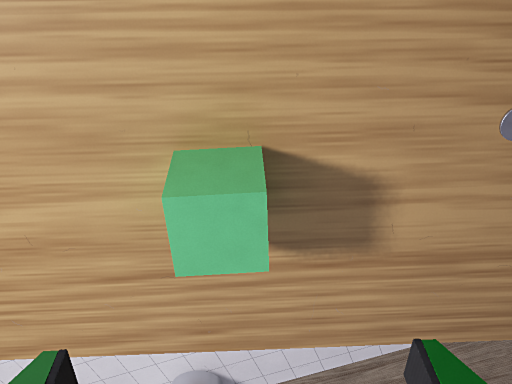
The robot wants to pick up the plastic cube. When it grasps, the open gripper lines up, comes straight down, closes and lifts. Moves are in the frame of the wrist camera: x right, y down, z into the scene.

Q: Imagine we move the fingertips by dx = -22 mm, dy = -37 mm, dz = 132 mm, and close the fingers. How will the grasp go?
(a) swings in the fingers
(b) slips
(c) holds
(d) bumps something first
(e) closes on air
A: c
